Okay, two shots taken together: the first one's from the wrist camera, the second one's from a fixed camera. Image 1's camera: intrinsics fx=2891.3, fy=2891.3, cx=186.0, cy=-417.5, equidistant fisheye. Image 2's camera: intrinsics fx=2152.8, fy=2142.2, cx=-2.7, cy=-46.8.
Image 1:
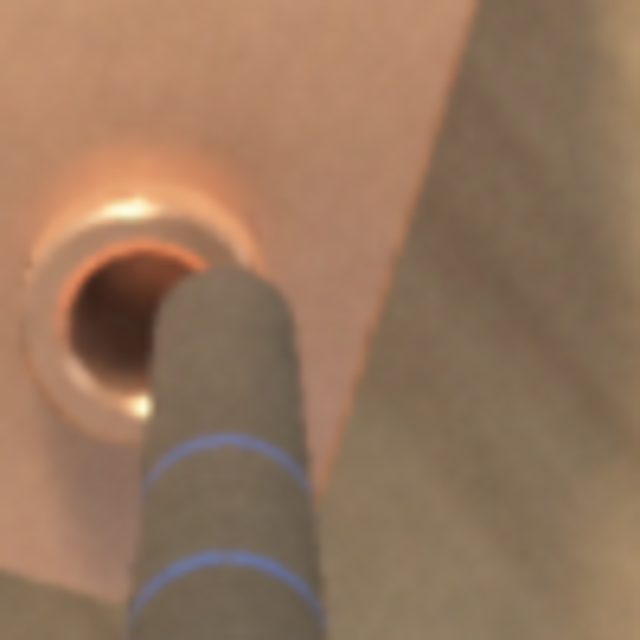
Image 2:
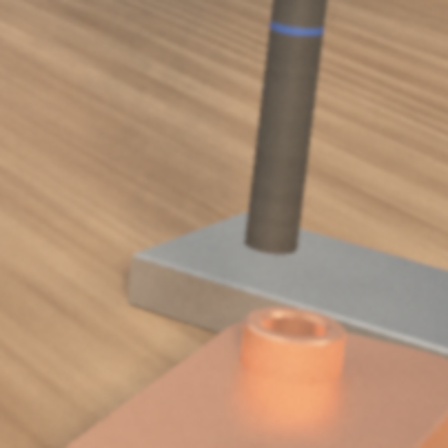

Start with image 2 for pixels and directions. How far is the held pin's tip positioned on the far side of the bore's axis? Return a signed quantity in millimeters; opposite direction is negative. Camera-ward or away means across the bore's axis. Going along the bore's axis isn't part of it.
-2
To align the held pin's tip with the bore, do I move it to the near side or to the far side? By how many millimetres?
2 mm to the far side
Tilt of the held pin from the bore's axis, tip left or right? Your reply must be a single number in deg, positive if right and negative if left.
-0.7
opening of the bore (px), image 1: (144, 328)
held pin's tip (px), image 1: (225, 334)
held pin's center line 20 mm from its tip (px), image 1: (226, 467)
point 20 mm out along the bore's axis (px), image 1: (137, 448)
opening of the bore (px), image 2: (295, 323)
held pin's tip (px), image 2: (270, 245)
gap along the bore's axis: 10 mm
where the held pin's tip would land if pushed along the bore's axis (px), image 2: (262, 325)
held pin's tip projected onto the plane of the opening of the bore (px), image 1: (222, 282)
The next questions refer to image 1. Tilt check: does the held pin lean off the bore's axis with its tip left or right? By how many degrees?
0.7° right
